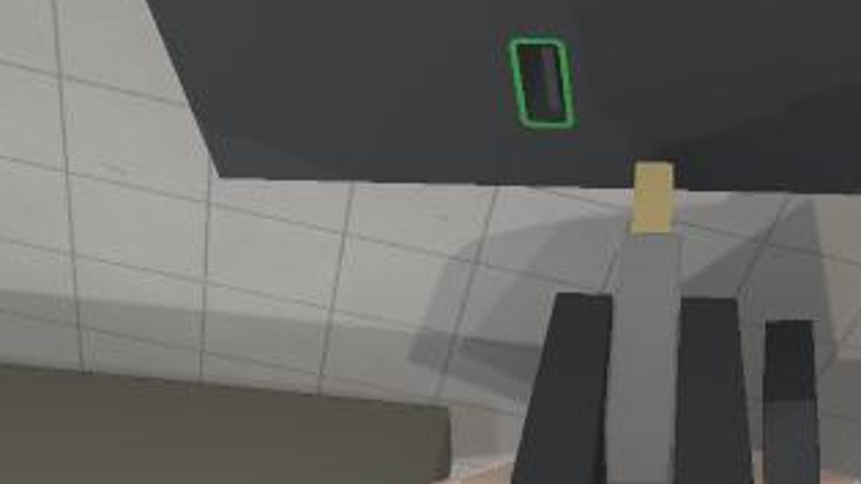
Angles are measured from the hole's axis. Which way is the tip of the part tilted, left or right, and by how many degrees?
Left, 1.8 degrees
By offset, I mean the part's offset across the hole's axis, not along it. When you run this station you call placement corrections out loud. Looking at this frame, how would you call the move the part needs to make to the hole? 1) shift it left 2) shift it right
1
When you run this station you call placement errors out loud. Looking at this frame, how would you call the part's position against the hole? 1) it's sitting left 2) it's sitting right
2
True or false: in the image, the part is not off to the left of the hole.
True
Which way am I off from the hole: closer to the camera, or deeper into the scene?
Deeper into the scene.
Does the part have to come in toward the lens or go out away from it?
in
